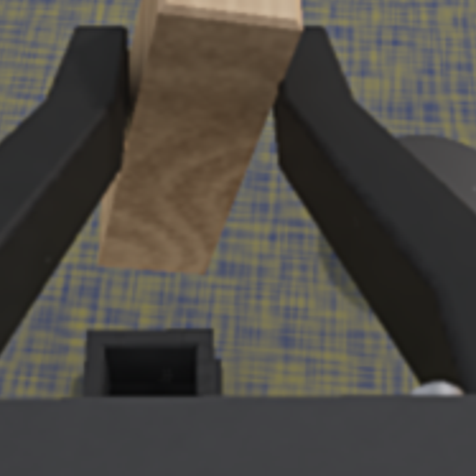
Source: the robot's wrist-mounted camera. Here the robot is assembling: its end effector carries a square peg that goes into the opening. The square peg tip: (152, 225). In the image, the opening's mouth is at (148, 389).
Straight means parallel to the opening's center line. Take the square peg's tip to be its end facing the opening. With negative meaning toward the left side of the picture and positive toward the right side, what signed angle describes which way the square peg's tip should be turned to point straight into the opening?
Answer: +11°

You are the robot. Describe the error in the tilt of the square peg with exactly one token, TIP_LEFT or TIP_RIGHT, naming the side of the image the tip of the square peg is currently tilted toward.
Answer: TIP_LEFT

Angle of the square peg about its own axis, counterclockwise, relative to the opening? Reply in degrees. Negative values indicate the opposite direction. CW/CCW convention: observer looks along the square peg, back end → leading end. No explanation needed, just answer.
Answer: 0

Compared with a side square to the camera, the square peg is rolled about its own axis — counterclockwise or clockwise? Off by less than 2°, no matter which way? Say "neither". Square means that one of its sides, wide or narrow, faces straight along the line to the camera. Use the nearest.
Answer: counterclockwise

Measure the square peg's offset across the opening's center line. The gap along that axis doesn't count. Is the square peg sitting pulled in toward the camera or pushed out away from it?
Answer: Pushed out away from the camera, 13.4 mm.

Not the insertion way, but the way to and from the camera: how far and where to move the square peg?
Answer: 13.4 mm closer to the camera

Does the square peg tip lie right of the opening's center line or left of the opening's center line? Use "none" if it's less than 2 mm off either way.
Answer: right

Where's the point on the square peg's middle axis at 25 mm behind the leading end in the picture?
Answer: (174, 150)

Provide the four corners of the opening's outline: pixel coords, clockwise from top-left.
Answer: (104, 346), (195, 345), (195, 435), (99, 436)

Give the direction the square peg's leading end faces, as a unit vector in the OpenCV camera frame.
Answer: [-0.20, 0.61, 0.77]

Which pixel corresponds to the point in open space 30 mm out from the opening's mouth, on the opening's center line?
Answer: (142, 328)

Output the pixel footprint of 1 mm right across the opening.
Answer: 4.8

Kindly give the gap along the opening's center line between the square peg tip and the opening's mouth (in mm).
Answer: 44.4

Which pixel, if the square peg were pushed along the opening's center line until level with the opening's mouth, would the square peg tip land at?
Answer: (159, 328)

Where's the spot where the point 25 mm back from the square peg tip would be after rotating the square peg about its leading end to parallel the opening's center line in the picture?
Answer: (147, 150)
